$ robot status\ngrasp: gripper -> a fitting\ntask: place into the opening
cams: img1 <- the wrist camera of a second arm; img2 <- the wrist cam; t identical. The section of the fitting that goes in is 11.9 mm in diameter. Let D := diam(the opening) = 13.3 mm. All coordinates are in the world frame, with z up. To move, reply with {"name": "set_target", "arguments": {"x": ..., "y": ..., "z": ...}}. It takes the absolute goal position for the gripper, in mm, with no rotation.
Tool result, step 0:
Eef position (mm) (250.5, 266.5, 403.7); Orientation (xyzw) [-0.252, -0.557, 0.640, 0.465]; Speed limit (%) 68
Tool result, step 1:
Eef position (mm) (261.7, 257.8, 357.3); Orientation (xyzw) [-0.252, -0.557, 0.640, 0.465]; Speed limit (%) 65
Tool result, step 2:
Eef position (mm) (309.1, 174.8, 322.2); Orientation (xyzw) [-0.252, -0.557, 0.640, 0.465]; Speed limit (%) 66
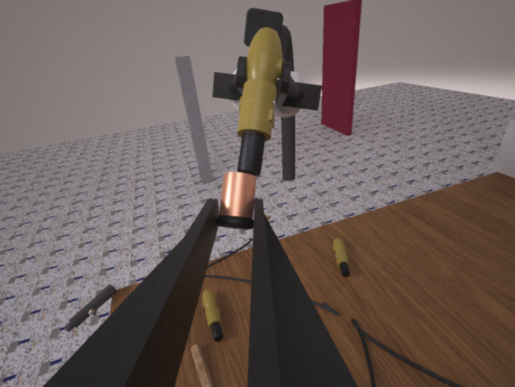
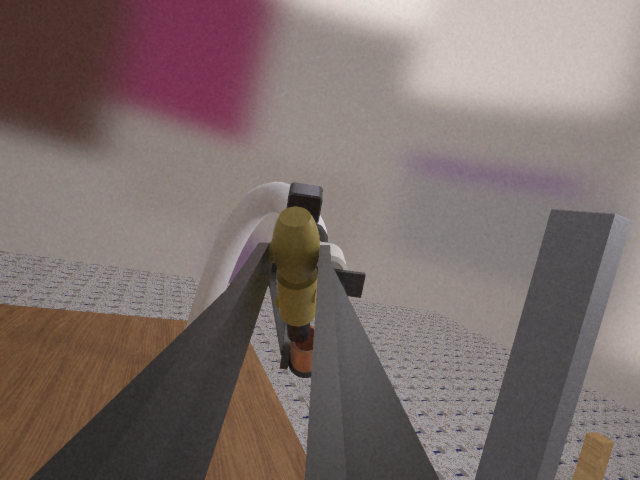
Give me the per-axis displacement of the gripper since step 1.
(47.4, -83.0, -35.1)
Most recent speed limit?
66%
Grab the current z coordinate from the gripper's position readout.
322.2 mm
